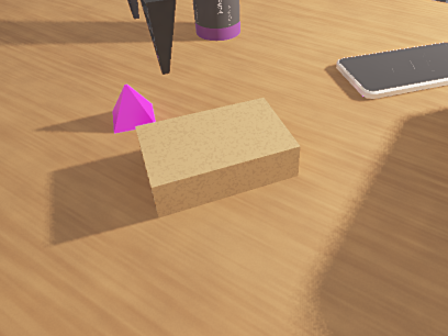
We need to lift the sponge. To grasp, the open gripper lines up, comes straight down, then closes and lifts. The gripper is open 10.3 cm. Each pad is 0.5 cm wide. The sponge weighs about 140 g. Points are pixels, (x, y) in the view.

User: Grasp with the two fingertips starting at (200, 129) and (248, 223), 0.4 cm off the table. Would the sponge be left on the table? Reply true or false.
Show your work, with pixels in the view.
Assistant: Way in: clear.
The fingers overlap it by 2.3 cm from their tips.
Width at the pads: 6.4 cm
Once gripped, the pads press on it head-on.
Weight: about 140 g
Center of mass: (217, 151), 0.1 cm horizontally from the middle of where it's gripped
The pads can hold that.
Answer: false
